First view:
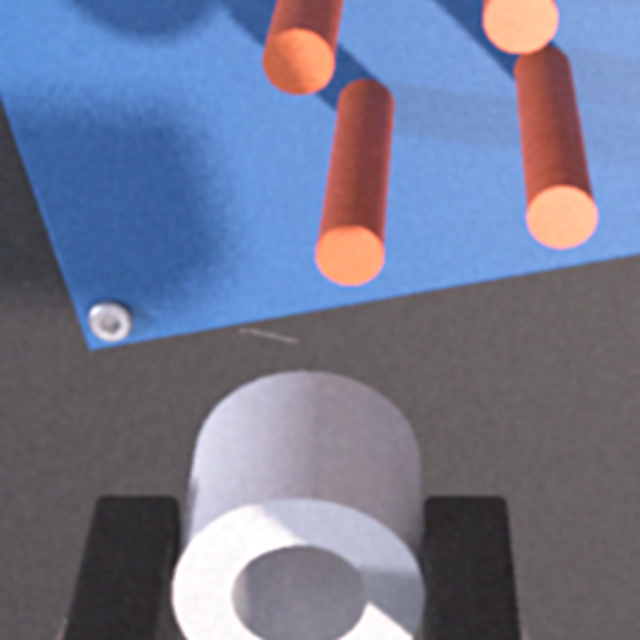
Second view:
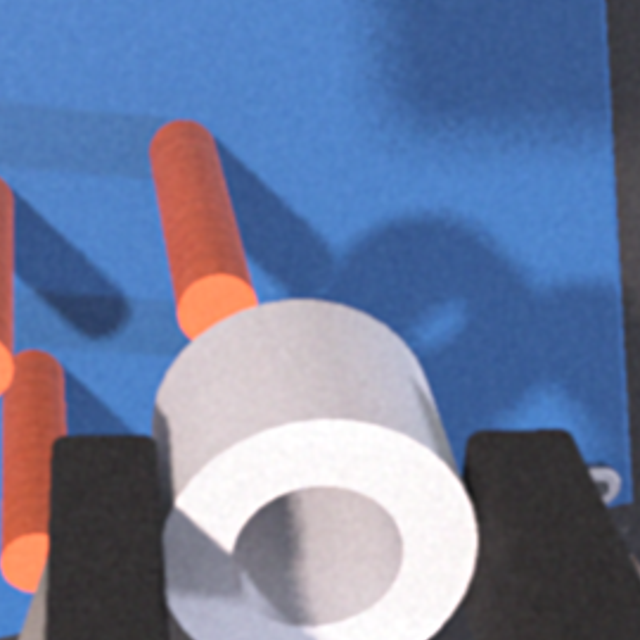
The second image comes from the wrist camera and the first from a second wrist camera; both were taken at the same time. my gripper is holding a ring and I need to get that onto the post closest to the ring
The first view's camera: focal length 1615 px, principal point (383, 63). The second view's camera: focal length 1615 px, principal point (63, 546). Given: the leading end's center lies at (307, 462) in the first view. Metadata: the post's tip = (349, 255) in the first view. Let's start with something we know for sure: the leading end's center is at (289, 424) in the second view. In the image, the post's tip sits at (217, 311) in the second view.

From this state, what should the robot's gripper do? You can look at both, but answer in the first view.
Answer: Swing the ring's back end 2.3° left, pivoting on its leading end. Shift the ring 1.9 mm right and 6.1 mm towards the camera. Then guide it straight on.
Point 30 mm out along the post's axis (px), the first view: (333, 404)
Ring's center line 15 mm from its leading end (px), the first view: (301, 563)
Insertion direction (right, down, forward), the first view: [0.04, -0.40, 0.91]
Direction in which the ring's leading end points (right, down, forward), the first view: [0.00, -0.42, 0.91]
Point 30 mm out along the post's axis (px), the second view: (253, 471)
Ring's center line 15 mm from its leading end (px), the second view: (310, 524)
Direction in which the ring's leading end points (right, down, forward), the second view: [0.01, -0.56, 0.83]
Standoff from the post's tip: 32.1 mm
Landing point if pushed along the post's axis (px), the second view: (245, 257)
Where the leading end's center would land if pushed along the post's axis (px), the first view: (329, 296)
